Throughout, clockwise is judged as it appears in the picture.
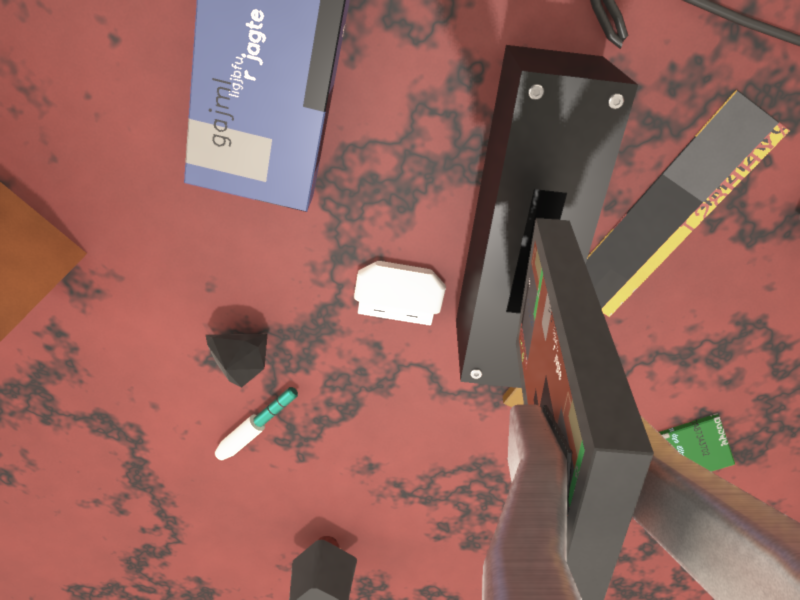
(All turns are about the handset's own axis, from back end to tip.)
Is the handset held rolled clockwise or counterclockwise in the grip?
Clockwise
